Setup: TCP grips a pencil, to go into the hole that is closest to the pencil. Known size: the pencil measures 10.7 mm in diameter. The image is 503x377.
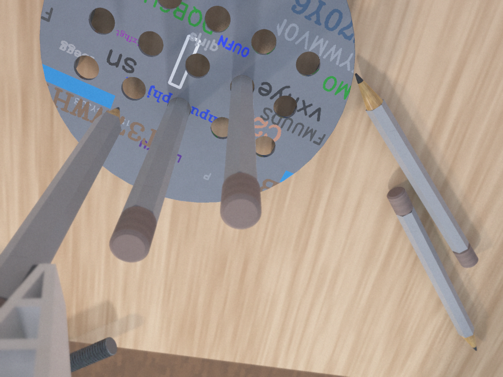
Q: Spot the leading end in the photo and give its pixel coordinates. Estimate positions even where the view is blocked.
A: (118, 108)

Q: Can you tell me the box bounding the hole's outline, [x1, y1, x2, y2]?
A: [121, 76, 145, 100]

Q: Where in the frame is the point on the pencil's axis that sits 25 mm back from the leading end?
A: (105, 129)

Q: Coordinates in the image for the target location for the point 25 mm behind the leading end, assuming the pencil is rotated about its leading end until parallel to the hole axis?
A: (103, 129)

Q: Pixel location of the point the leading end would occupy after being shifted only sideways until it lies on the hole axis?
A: (124, 102)

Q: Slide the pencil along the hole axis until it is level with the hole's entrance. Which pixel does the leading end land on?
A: (127, 94)

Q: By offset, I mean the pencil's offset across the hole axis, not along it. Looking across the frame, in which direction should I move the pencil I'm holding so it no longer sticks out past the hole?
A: To the right.

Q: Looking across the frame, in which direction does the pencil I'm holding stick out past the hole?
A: To the left.

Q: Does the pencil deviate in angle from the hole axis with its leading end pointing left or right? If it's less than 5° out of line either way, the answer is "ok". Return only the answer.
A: ok

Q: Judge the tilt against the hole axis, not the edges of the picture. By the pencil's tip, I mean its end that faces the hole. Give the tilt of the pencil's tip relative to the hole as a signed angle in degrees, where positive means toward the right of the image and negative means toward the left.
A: -1.5°

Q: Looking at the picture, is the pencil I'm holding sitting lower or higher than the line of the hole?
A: lower

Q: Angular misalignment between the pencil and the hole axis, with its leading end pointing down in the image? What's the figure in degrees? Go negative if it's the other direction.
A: 0.0

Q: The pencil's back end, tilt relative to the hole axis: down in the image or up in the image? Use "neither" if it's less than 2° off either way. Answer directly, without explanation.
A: neither
